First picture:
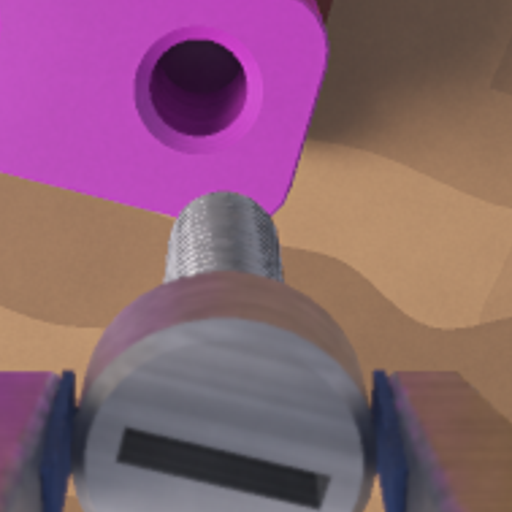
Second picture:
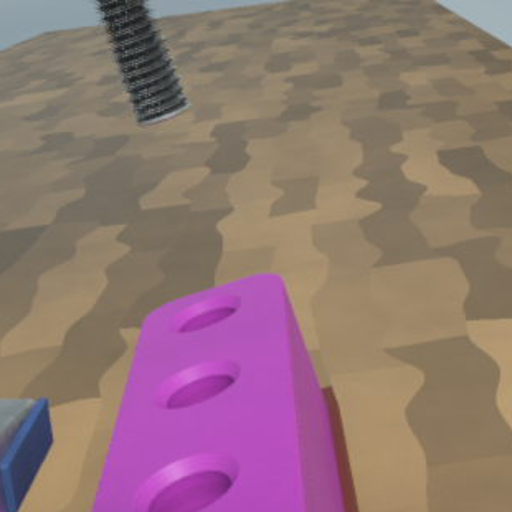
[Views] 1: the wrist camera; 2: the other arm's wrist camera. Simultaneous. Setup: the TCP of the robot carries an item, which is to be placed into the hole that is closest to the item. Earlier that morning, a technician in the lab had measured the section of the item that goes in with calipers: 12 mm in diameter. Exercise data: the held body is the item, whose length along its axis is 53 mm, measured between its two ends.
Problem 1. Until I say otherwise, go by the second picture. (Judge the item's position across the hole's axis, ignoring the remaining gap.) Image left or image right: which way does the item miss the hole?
Image right
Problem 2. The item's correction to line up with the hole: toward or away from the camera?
Toward
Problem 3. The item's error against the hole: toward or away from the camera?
Away
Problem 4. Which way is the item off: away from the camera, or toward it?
away
